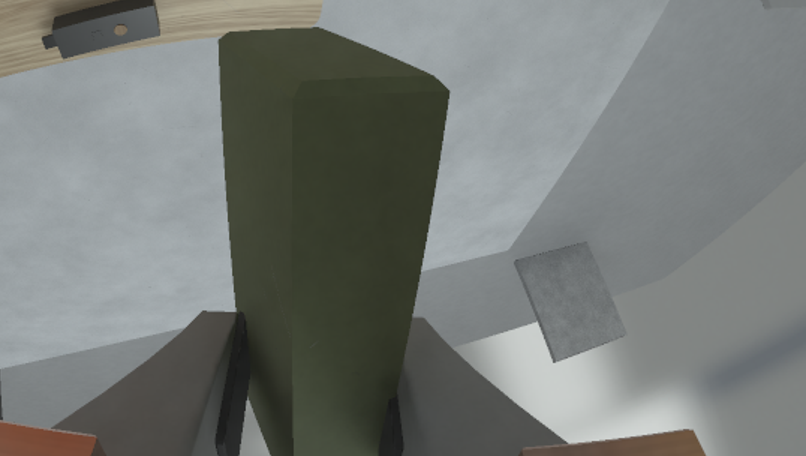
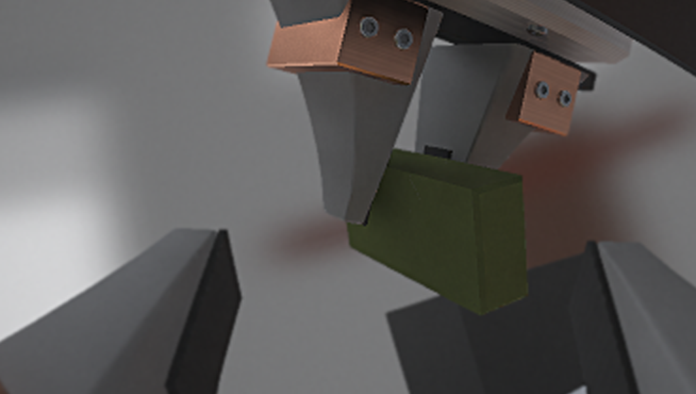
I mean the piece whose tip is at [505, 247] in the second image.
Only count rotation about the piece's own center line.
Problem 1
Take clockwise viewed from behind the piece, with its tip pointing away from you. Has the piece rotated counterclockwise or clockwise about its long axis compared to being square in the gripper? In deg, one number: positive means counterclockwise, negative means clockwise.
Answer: -22

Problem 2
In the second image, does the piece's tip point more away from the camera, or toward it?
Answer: toward
